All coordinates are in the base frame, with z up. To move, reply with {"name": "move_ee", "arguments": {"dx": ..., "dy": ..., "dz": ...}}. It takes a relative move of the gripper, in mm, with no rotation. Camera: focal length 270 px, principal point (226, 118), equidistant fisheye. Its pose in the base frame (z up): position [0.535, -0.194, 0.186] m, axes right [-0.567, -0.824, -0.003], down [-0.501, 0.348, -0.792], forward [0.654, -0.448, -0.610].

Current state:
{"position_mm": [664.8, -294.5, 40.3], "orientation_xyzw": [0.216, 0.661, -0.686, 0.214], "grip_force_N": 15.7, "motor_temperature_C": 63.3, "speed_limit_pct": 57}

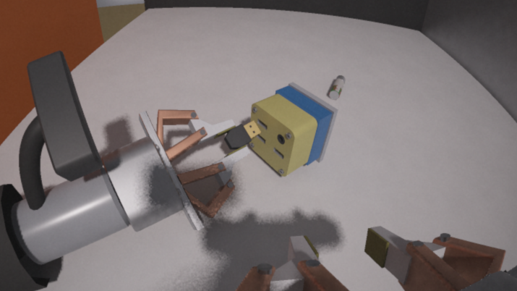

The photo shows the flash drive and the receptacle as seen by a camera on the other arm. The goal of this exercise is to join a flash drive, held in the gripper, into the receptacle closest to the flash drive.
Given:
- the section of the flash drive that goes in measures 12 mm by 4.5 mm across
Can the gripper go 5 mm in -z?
{"name": "move_ee", "arguments": {"dx": 0.0, "dy": 0.0, "dz": -5.0}}

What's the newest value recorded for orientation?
[0.216, 0.661, -0.686, 0.214]
